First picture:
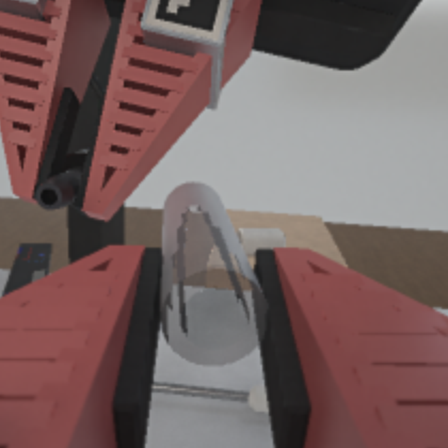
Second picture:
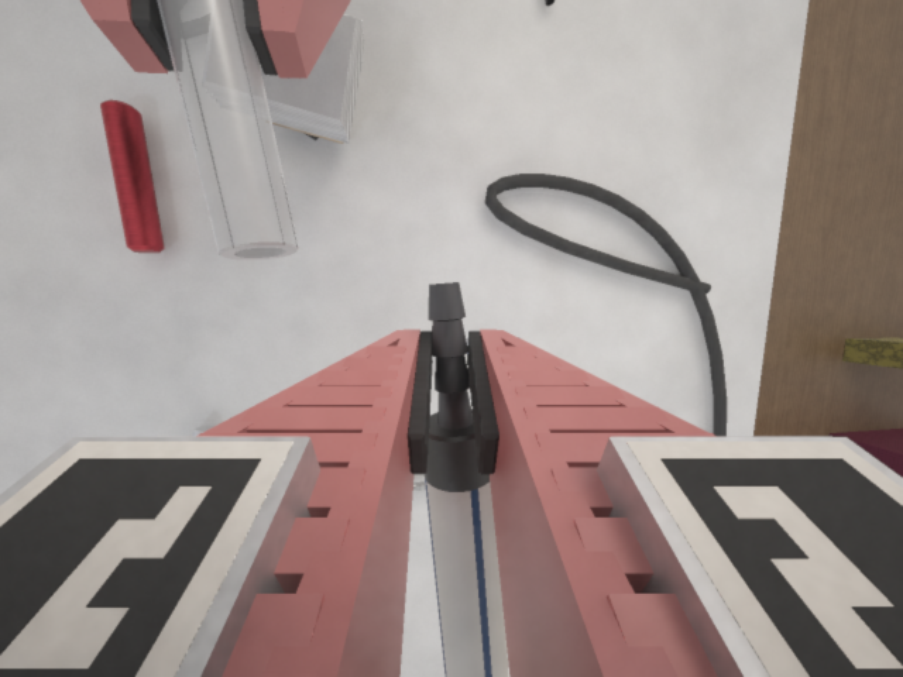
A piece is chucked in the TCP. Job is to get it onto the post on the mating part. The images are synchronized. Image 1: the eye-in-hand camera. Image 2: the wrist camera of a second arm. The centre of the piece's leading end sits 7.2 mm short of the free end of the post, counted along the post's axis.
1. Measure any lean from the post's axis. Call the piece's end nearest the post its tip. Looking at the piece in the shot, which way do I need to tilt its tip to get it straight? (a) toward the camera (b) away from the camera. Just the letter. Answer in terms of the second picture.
b

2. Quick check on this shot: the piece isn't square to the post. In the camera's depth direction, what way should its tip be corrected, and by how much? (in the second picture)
Away from the camera, 4°

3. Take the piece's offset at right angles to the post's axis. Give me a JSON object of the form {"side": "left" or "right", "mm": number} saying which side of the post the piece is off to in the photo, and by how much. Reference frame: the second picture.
{"side": "left", "mm": 29.0}

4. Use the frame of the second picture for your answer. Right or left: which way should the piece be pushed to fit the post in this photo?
It should be pushed to the right.

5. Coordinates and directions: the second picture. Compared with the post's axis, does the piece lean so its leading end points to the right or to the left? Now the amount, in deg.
Right, 4°

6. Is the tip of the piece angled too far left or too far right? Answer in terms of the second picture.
Too far right
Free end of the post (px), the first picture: [48, 196]
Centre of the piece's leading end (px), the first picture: [193, 211]
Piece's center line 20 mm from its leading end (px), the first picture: [200, 246]
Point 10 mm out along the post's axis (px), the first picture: [32, 205]
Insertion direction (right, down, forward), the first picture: [0.00, -0.28, 0.96]
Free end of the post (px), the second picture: [444, 283]
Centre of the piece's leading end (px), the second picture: [261, 253]
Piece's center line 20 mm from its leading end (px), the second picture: [231, 121]
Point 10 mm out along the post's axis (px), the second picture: [439, 224]
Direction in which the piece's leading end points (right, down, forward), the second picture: [0.17, 0.98, 0.11]
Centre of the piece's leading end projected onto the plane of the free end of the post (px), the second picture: [269, 298]
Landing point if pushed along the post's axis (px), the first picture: [193, 204]

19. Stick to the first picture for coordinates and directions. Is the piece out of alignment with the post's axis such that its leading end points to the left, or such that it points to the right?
Left

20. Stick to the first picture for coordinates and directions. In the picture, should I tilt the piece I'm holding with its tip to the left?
No

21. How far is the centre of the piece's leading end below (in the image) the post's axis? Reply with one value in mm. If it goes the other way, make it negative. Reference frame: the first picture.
1.6

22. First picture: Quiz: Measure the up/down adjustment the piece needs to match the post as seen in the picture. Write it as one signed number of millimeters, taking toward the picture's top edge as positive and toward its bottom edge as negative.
+1.6 mm

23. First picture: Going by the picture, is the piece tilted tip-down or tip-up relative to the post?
tip-up

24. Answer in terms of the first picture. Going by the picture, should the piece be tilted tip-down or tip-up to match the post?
tip-down
